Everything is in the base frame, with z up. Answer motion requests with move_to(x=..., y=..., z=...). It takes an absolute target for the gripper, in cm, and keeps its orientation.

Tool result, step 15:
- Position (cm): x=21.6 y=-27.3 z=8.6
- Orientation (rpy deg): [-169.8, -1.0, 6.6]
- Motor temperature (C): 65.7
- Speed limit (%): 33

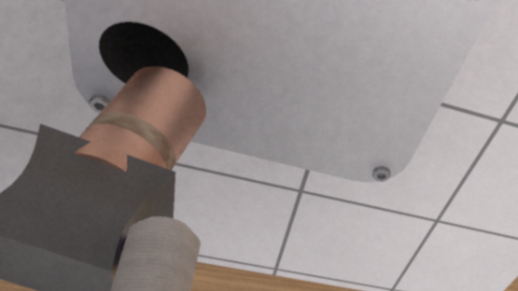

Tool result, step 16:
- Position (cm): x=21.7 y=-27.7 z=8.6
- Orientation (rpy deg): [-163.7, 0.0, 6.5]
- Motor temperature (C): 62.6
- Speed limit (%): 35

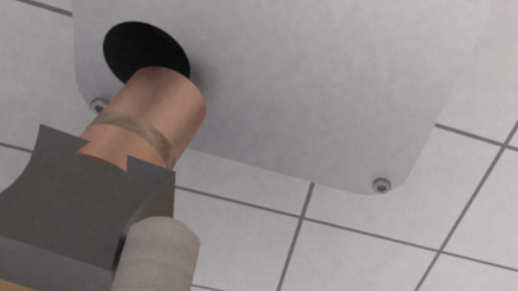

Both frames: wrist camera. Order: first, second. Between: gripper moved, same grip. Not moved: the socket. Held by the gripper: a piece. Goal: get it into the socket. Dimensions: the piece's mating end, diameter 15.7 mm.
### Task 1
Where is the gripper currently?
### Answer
x=21.7 y=-27.7 z=8.6
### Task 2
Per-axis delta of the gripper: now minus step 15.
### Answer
x=0.1 y=-0.4 z=0.0
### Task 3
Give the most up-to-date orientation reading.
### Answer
[-163.7, 0.0, 6.5]
